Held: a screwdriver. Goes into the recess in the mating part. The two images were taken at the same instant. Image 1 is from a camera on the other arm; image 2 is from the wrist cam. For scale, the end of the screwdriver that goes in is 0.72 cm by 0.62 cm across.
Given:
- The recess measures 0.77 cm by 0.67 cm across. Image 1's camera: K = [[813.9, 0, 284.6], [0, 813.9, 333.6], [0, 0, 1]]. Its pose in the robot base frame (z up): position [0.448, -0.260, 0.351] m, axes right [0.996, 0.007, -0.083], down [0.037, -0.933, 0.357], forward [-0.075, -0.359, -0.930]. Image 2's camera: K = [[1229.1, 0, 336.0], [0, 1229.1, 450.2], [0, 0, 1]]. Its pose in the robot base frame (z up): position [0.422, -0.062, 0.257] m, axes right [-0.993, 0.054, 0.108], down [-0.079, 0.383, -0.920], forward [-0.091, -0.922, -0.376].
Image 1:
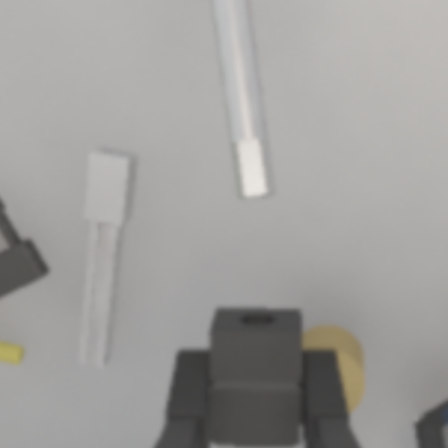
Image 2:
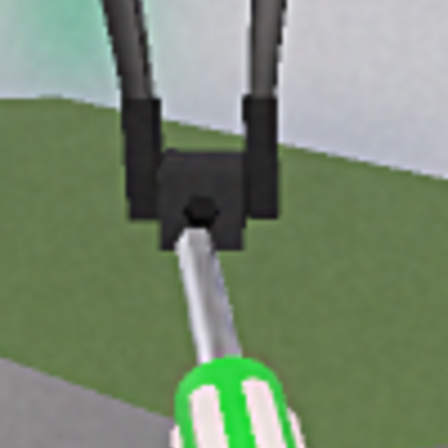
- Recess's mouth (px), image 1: (257, 319)
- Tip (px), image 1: (257, 197)
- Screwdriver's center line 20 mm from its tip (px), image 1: (241, 86)
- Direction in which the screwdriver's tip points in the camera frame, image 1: [0.14, 0.98, 0.12]
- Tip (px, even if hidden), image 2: (195, 243)
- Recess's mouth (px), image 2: (201, 212)
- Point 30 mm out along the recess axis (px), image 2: (193, 253)
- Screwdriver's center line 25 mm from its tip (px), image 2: (209, 310)
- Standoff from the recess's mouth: 23.5 mm
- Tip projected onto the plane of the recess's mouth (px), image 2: (201, 211)
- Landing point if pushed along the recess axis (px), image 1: (257, 319)

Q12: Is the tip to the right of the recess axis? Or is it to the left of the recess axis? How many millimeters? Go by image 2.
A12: 0.0 mm

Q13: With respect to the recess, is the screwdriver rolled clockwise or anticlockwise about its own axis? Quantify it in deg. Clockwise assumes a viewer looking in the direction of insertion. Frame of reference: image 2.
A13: Unclear from this view: somewhere between 12.0 deg clockwise and 19.0 deg anticlockwise. A closer look or another angle would help.

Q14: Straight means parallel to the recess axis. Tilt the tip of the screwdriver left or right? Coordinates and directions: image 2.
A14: Right

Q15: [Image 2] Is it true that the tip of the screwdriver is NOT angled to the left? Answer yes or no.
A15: no

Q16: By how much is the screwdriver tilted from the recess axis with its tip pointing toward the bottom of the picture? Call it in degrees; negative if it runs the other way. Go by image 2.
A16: -11.8

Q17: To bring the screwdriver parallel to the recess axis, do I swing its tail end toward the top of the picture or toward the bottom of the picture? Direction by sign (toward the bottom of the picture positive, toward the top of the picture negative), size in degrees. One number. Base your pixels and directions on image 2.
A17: -11.8

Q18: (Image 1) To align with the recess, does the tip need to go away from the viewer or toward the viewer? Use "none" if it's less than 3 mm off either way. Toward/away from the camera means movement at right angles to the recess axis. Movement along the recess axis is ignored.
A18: none

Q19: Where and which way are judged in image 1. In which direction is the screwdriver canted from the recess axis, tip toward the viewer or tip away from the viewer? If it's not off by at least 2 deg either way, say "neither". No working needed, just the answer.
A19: Toward

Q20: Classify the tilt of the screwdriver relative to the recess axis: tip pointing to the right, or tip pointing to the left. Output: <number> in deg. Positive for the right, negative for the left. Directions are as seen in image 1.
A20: +8.0

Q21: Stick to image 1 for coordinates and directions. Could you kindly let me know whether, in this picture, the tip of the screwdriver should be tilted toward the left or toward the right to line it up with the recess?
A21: The tip should be tilted toward the left.
